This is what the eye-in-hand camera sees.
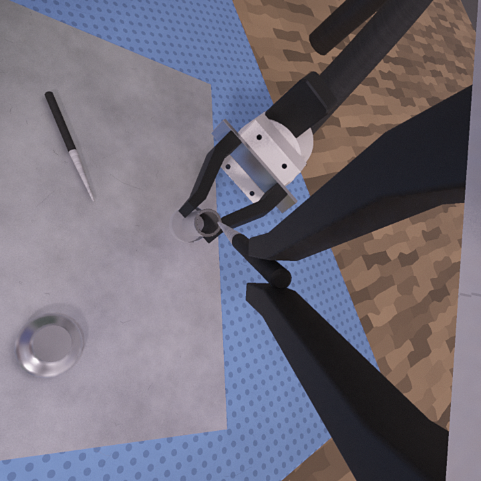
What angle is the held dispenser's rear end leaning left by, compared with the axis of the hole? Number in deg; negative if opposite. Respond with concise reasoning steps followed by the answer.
Leading end at (218, 222)
50 mm back along its center line: (238, 240)
If it were straight, that would be at (241, 220)
The difference has a component of 2.6 px left
At about 2.05 px/mm, that's 2.6 / 2.05 = 1.3 mm
Its rear end leans asin(1.3 / 50) = 1° that way, so its leading end points right
Final answer: 1
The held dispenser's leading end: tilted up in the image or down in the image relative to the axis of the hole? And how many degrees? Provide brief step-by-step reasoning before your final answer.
Leading end at (218, 222)
50 mm back along its center line: (238, 240)
If it were straight, that would be at (241, 220)
The difference has a component of 20.2 px down in the image
At about 2.13 px/mm, that's 20.2 / 2.13 = 9.5 mm
Its rear end leans asin(9.5 / 50) = 11° that way, so its leading end points up in the image
Final answer: Up, 11°
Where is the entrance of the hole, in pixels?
(208, 222)
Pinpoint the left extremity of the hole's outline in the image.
(197, 222)
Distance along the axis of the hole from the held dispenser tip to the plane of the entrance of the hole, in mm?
Unclear from nearly end-on: about 0 to 23 mm. A side view would settle it.
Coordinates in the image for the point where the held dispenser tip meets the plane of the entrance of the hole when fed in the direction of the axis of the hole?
(214, 222)
